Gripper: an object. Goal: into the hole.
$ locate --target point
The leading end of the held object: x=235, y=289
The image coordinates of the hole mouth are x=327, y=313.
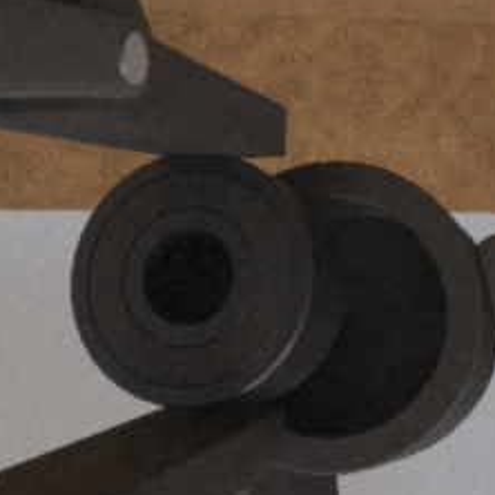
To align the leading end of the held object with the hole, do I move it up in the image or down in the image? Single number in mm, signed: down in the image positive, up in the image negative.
0.1
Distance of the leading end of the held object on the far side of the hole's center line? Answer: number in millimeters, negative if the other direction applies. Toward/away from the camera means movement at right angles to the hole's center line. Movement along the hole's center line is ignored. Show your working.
Leading end at x=235, y=289, hole at x=327, y=313
Gap along the axis ≈ 1.6 mm
Pushed straight in, it lands at x=239, y=290
Its miss has a component of 90.8 px away from the camera
Scale that way ≈ 6.54 px/mm
Offset = 90.8 / 6.54 = 13.9 mm
Answer: 13.9
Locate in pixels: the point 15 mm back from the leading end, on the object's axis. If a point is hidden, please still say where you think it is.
x=193, y=278
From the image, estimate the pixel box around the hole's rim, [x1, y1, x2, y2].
[215, 198, 443, 434]
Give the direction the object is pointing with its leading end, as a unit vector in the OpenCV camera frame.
[0.20, 0.16, 0.97]
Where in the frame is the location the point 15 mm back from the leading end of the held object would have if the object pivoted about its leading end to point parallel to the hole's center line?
x=194, y=279
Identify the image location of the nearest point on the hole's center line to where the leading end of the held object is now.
x=324, y=313
